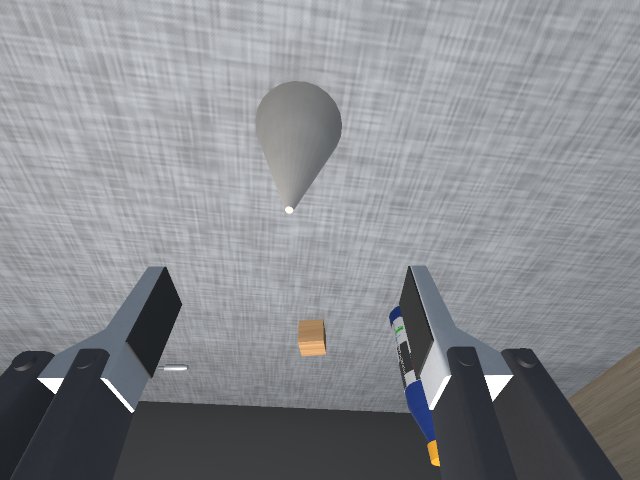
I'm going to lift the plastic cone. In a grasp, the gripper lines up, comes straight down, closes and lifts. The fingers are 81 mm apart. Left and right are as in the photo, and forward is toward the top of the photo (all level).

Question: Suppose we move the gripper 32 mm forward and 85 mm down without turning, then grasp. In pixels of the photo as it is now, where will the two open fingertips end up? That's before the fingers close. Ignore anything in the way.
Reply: (213, 114) and (377, 114)

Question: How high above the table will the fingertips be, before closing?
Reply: 85 mm

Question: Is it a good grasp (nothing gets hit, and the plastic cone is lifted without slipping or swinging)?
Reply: No
